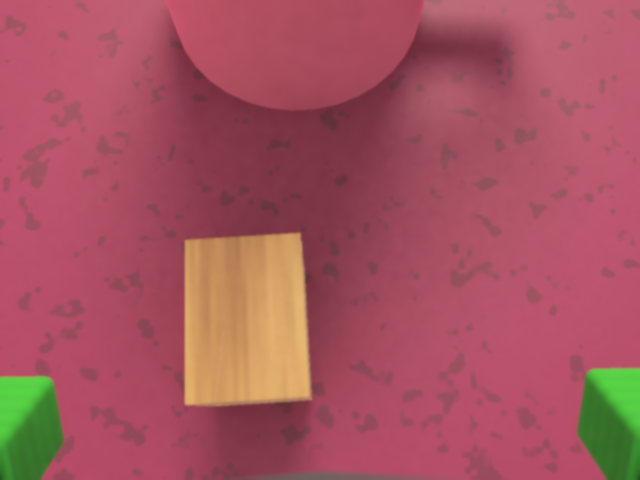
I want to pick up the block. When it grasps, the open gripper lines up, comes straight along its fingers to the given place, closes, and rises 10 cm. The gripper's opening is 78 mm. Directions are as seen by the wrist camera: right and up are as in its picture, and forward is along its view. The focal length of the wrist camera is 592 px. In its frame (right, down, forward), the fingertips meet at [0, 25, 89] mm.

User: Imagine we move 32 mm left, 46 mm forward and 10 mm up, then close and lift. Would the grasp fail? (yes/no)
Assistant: no
